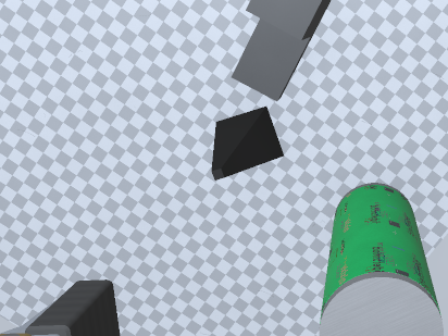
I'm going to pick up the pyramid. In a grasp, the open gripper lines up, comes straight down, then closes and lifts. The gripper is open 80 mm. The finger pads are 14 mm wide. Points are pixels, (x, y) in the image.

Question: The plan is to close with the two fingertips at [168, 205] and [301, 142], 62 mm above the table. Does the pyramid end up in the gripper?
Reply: Yes
